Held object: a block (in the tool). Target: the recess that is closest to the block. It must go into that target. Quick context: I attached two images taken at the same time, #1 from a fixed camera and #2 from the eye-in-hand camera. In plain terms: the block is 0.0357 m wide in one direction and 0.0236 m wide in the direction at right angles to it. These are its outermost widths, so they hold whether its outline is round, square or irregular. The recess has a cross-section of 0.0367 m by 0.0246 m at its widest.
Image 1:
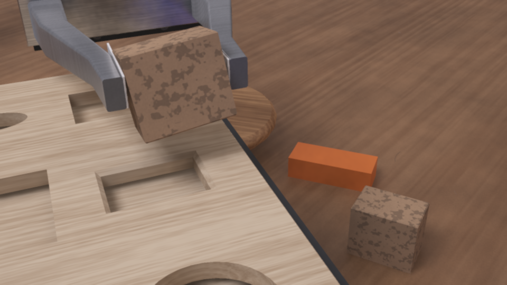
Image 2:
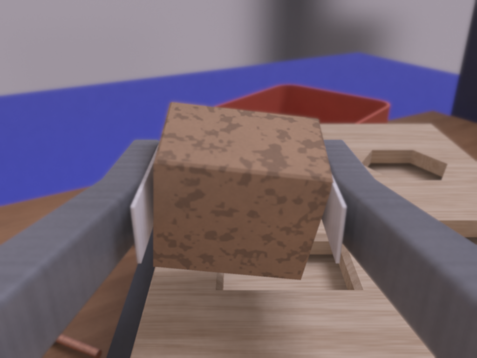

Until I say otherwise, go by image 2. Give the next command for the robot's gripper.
Tilt the block's tail end 8 degrees left and 13 degrees farther from the camera, pivoting on its leading end. Move the block 16 mm right and 13 mm farther from the camera. Then slide it straight in.
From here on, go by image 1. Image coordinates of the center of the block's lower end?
(185,121)
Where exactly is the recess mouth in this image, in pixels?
(154,179)
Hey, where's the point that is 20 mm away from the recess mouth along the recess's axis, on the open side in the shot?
(148,133)
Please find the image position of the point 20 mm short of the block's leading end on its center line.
(171,72)
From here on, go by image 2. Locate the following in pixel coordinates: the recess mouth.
(284,259)
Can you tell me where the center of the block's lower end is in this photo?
(229,239)
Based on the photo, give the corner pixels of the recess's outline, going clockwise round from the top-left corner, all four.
(224,236), (337,236), (355,285), (222,285)
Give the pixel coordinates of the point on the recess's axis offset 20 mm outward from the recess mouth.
(287,200)
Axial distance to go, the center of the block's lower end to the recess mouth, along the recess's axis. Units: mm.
15 mm
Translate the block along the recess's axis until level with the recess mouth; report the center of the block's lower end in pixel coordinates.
(229,284)
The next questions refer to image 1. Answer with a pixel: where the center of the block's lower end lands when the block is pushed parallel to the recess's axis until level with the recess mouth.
(188,154)
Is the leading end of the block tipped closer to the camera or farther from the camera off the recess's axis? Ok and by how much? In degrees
12 degrees closer
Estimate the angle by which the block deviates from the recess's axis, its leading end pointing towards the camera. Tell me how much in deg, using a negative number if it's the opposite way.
+12
